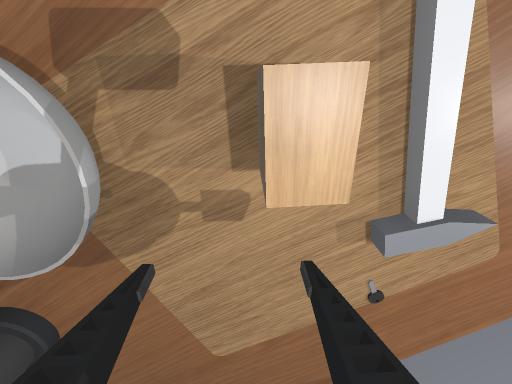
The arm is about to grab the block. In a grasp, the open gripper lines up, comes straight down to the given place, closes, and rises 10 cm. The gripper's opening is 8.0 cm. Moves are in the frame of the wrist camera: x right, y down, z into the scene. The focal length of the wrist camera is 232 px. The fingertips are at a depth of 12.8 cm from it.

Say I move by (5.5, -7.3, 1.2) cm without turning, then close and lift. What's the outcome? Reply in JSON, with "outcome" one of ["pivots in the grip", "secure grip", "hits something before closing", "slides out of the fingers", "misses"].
{"outcome": "secure grip"}

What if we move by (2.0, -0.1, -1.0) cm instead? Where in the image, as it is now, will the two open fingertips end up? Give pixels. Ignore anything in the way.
(186, 272) and (342, 269)

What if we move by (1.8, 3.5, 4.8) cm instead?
(206, 293) and (311, 290)
